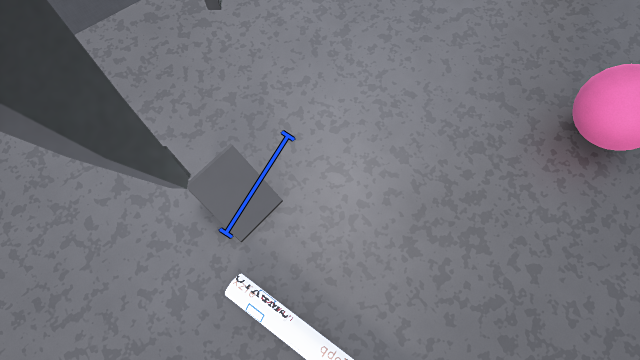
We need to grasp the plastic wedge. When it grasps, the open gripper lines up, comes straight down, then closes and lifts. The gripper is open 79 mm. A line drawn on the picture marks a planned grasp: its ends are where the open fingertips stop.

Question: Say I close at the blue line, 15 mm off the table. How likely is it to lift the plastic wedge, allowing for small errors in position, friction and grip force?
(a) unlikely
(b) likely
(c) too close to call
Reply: a

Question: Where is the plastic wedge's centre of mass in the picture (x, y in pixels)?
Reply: [231, 190]
